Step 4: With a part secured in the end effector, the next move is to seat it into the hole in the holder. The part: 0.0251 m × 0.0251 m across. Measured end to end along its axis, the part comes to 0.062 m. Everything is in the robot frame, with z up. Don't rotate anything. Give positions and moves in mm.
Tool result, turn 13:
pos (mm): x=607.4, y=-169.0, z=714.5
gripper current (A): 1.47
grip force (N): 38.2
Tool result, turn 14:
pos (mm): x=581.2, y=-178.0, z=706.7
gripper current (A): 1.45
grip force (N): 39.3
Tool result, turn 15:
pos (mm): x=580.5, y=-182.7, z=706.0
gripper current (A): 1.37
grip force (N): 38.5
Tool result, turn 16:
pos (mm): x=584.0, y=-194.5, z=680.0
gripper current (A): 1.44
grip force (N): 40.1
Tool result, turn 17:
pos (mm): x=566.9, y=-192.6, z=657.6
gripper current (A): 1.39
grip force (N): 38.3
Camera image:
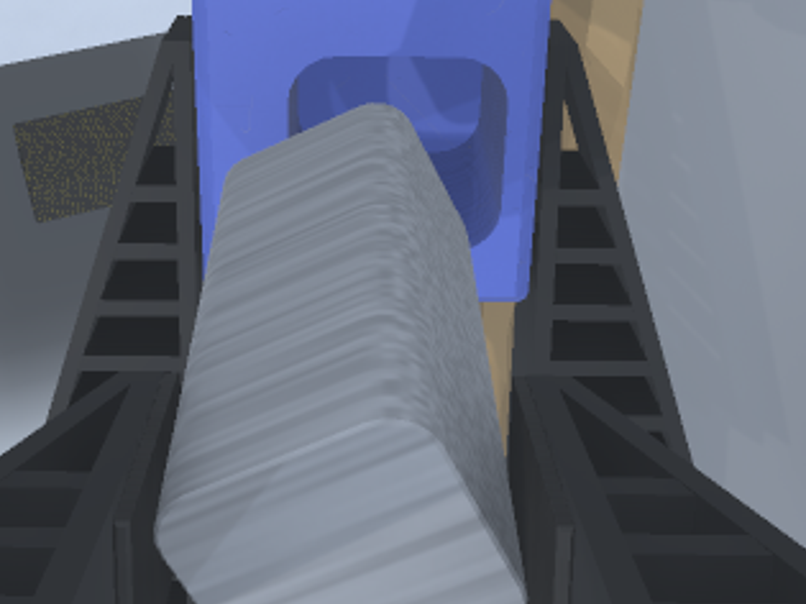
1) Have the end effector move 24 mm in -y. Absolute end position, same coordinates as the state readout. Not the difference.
x=566.9, y=-216.6, z=657.6

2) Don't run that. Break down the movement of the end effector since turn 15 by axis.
x=-13.6, y=-9.9, z=-48.4
